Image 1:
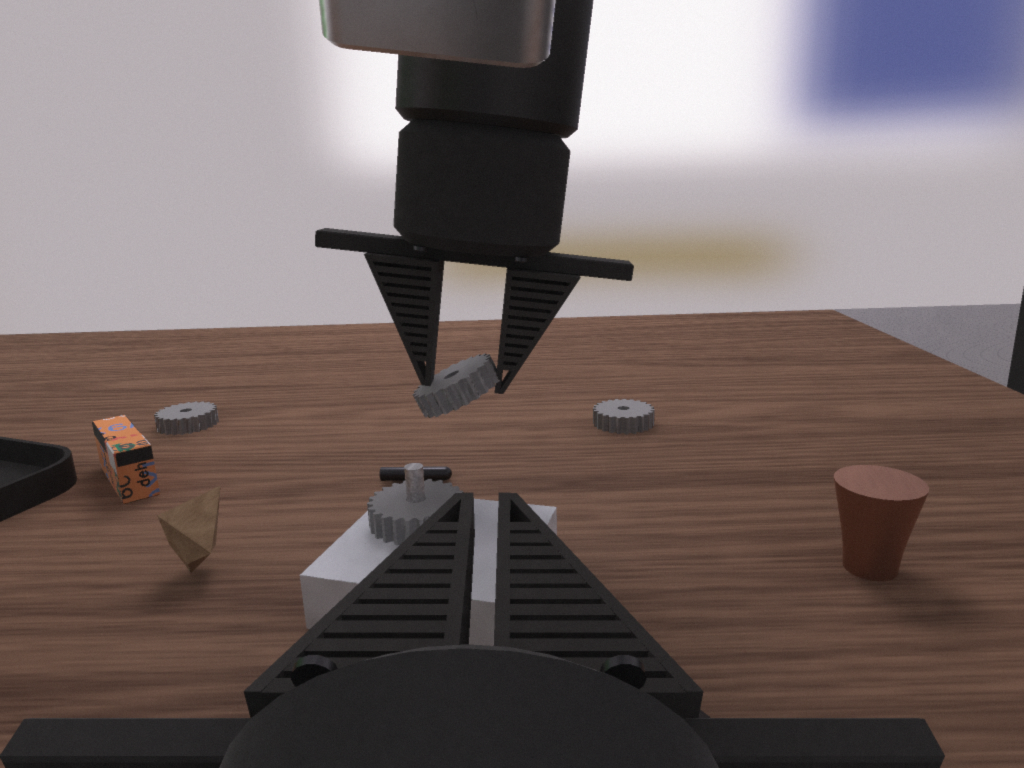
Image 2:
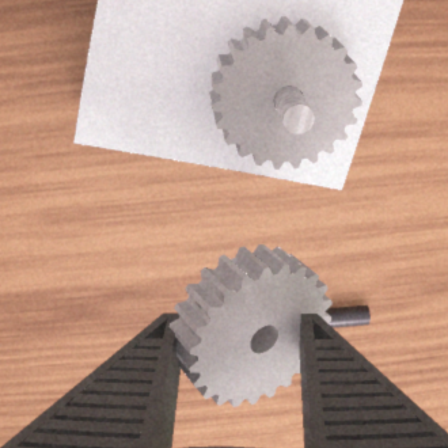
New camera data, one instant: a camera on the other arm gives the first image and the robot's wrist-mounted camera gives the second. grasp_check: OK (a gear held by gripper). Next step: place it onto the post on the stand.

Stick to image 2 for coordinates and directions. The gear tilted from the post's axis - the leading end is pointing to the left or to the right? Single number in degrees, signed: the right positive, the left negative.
-24
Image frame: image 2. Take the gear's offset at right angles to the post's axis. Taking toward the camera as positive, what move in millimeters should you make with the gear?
32.6 mm
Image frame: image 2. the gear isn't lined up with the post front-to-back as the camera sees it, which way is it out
back, away from the camera
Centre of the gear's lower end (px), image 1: (462, 395)
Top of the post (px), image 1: (413, 466)
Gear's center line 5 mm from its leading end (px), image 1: (456, 383)
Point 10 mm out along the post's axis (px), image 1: (411, 438)
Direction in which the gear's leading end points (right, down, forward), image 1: [0.44, 0.86, 0.26]
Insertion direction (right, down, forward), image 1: [0.03, 0.96, 0.28]
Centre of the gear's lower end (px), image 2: (241, 316)
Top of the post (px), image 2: (298, 119)
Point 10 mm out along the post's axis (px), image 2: (308, 138)
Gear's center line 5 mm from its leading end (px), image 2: (253, 329)
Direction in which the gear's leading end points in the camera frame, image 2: [-0.53, -0.39, 0.75]
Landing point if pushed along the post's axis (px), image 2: (234, 280)
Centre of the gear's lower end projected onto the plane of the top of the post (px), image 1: (463, 428)
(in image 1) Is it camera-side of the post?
No.
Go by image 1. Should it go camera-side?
Yes.
